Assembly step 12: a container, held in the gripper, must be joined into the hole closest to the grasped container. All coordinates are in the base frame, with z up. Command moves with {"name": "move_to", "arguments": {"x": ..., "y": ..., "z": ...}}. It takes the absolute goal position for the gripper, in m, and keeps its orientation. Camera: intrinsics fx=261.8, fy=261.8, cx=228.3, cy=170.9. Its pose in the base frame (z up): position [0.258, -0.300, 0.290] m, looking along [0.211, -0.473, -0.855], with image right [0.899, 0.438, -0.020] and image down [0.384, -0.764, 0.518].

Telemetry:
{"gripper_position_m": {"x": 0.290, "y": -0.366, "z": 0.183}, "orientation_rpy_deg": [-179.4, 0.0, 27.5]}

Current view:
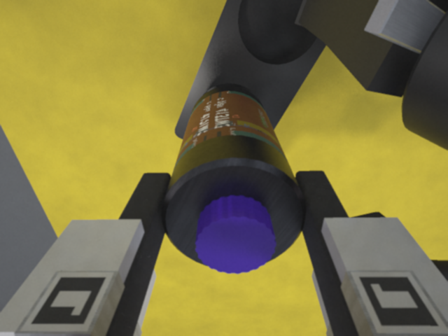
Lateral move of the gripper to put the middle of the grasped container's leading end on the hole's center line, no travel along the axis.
{"name": "move_to", "arguments": {"x": 0.293, "y": -0.372, "z": 0.183}}
